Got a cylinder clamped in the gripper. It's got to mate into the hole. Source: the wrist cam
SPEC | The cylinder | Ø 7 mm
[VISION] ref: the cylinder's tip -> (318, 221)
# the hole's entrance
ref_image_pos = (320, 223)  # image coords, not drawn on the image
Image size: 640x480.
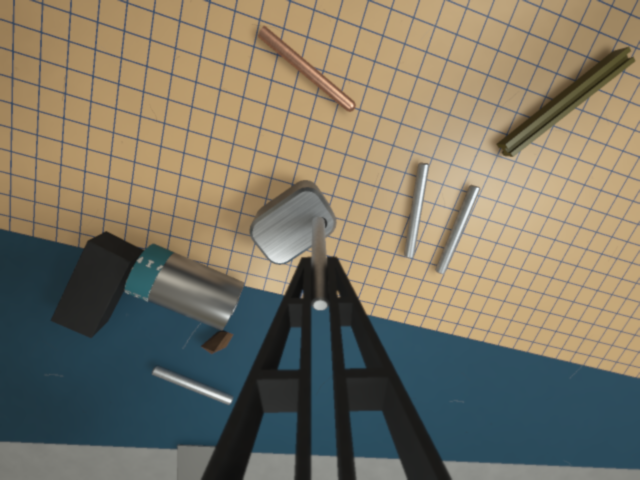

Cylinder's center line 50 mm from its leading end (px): (319, 283)
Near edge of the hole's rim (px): (319, 217)
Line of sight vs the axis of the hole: 16 degrees
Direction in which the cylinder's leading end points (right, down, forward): [-0.01, -0.56, 0.83]
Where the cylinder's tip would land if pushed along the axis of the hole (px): (317, 220)

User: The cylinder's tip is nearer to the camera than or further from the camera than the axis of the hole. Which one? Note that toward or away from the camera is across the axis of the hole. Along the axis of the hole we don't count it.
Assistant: Nearer

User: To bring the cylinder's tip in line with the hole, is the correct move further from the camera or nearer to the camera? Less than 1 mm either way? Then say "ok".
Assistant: Further

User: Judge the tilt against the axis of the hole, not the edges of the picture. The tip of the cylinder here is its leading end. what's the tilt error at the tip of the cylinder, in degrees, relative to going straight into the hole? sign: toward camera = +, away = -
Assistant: +15°

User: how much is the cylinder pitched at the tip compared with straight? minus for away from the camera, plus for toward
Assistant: +15°

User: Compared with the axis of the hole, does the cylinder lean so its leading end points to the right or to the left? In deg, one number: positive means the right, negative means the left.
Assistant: 7

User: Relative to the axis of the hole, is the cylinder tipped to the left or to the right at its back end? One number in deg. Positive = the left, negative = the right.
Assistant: 7
